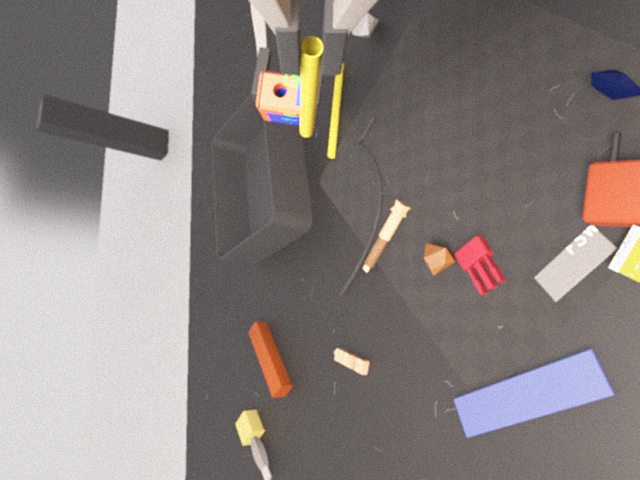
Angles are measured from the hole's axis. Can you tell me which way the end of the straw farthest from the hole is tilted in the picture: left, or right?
Right

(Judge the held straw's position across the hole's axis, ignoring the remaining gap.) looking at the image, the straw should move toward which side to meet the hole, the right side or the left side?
the left side

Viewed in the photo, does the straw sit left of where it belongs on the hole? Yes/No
No

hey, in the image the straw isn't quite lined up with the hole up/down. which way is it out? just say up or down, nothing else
down

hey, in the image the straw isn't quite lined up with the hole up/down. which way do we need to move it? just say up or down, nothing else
up

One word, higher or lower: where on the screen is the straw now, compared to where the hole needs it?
lower

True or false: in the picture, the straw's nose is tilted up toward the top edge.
False

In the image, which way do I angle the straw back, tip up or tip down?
Tip up

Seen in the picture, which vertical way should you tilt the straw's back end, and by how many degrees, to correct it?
Down, 4.7°
